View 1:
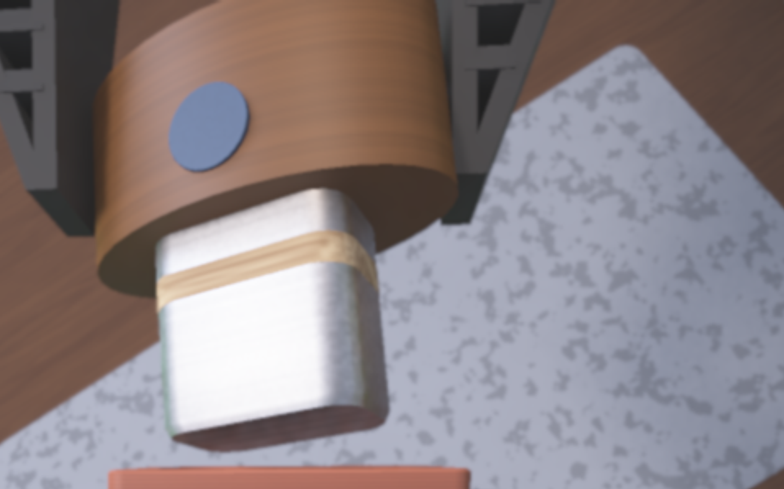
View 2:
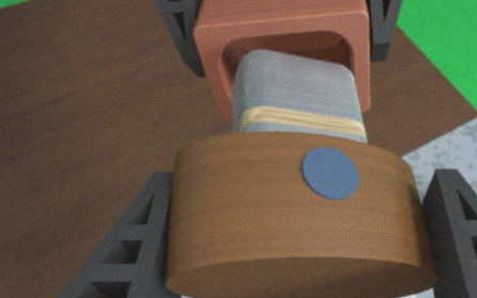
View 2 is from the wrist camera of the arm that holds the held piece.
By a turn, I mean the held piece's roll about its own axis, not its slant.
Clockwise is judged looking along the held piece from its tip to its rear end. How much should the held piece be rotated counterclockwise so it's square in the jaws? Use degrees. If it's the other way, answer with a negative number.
-20
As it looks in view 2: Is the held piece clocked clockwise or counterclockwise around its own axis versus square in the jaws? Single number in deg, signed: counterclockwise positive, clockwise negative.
-20
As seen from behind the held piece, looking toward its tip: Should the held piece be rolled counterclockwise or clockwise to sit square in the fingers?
counterclockwise
